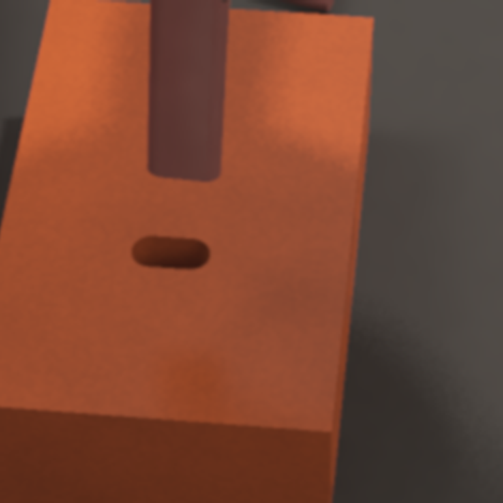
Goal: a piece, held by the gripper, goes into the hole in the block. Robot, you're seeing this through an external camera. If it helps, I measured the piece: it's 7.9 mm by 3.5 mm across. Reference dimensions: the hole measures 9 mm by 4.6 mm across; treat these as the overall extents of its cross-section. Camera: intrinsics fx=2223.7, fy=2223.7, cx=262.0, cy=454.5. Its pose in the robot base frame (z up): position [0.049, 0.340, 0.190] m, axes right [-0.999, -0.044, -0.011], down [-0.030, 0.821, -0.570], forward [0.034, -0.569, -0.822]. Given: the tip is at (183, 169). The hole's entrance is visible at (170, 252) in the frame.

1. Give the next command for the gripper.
Tilt the piece's rear end 4 degrees to the left and 9 degrees toward the viewer, pivoting on its tip. Shift the piece 0.2 cm to the left and 0.3 cm away from the viewer. Then slide it straight in.
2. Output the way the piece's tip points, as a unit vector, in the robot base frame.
[0.06, 0.17, -0.98]
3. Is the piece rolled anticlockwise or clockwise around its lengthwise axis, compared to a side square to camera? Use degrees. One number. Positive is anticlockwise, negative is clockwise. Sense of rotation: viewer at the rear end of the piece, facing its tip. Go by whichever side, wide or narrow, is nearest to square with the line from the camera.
-6
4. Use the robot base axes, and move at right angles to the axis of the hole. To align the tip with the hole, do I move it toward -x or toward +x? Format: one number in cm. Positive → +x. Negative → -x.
0.2
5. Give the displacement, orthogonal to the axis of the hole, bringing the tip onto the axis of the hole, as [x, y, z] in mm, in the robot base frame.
[2.4, -3.1, 0.0]
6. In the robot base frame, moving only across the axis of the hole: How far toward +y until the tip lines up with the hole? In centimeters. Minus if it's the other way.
-0.3
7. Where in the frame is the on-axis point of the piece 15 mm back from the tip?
(188, 52)
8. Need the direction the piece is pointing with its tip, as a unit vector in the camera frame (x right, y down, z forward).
[-0.05, 0.70, 0.71]
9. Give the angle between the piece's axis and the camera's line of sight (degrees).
52 degrees
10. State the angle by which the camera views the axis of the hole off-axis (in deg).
40 degrees
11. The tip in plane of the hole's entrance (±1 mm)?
no
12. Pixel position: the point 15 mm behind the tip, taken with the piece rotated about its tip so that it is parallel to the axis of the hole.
(178, 68)
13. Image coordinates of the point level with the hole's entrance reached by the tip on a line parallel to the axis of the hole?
(190, 274)
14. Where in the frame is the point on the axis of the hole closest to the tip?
(163, 147)
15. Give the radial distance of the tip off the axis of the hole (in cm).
0.4 cm
